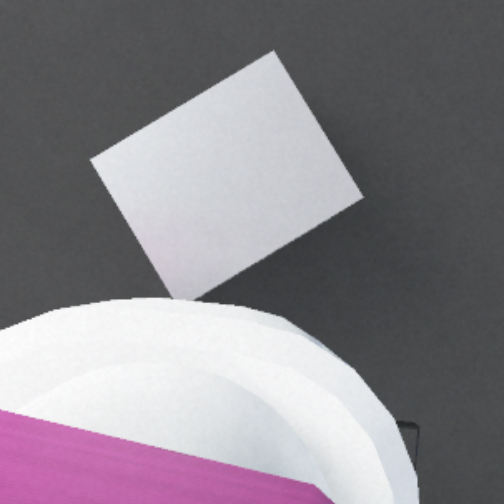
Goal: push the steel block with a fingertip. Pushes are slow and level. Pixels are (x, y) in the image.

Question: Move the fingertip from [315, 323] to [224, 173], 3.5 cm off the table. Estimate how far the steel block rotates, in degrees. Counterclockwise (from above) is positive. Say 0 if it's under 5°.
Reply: 0
